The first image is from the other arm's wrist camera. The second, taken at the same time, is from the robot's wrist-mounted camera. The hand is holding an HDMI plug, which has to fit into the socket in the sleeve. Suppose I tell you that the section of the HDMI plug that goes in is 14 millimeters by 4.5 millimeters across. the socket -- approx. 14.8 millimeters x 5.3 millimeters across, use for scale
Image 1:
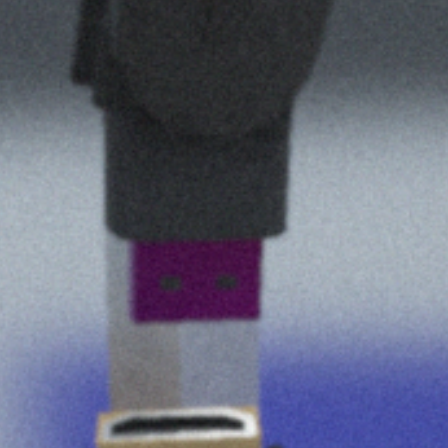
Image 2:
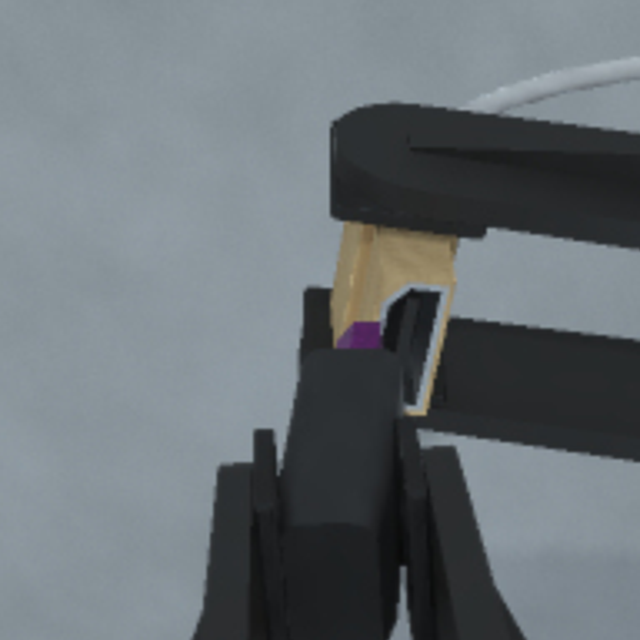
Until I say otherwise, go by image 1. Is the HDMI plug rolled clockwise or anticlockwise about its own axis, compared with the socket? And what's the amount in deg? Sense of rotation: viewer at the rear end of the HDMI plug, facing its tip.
13° anticlockwise

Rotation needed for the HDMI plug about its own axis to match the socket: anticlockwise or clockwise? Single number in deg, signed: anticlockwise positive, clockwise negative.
-13
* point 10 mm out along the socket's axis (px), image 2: (411, 402)
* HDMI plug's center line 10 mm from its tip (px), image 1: (194, 224)
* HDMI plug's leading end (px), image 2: (362, 380)
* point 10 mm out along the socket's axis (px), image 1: (174, 336)

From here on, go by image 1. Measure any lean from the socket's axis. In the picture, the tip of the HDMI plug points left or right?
left
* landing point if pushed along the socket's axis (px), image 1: (195, 403)
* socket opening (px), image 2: (404, 347)
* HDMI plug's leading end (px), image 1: (192, 318)

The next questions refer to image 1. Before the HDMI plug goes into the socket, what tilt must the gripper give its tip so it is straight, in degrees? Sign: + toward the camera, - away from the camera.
-8°
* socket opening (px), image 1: (178, 424)

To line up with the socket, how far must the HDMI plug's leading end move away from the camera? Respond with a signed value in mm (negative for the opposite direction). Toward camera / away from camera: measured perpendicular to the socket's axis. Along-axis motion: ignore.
-6

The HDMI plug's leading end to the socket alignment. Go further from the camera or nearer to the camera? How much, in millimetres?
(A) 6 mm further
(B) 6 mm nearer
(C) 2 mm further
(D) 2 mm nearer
B
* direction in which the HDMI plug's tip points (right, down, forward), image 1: [-0.01, 0.93, 0.37]
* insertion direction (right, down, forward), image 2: [-0.06, -0.66, 0.74]
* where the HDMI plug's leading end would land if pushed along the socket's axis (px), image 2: (357, 326)

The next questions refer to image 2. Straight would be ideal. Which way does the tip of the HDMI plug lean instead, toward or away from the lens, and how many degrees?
Away from the lens, 5°

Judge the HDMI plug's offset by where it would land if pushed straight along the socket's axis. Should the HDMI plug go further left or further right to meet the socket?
right
